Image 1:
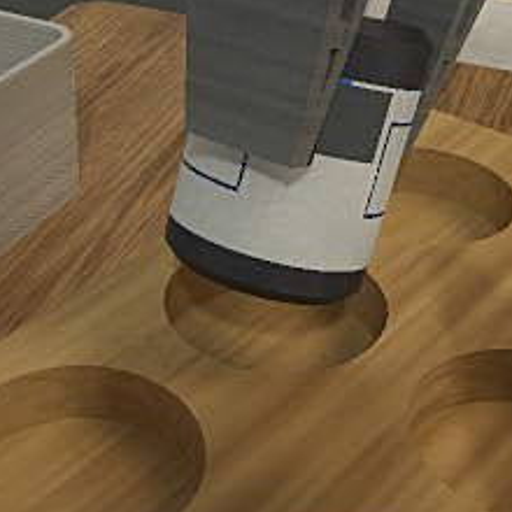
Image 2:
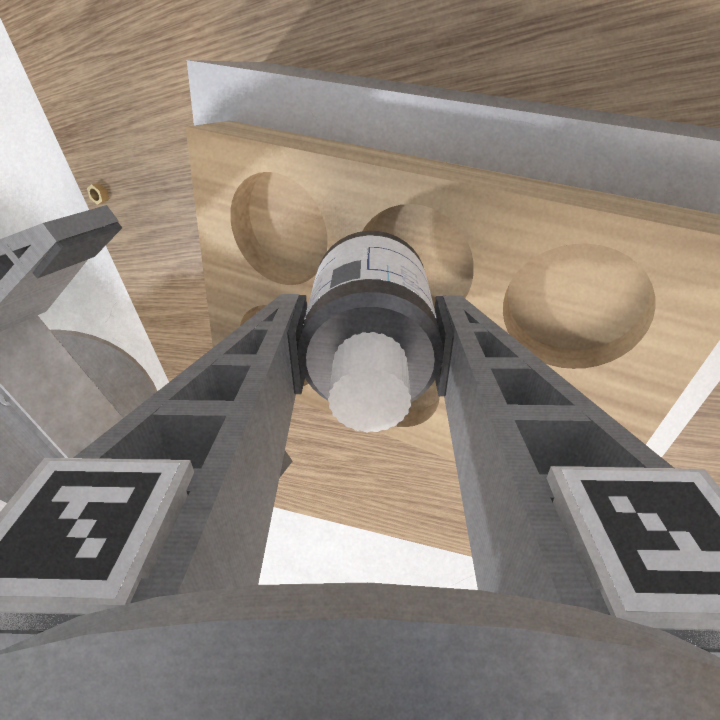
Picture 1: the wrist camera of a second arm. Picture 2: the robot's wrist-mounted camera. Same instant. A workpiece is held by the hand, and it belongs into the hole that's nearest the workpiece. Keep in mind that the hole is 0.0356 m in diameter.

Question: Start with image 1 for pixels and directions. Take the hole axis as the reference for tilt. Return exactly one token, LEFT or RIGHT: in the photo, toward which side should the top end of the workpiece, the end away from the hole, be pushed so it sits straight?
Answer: LEFT

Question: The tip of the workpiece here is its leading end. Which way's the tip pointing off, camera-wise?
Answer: Toward the camera.

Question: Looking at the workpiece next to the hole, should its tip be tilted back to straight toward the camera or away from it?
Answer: Its tip should be tilted back away from the camera.

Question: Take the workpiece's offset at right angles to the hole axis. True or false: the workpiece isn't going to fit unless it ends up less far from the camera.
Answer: False

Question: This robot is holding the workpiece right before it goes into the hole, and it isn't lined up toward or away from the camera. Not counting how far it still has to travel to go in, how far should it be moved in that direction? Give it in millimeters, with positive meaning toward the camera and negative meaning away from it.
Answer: -8 mm

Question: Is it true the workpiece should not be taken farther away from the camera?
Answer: No

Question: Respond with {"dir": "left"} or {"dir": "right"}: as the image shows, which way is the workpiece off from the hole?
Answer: {"dir": "left"}

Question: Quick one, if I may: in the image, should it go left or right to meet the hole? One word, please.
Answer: right

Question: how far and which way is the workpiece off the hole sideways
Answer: 3 mm left
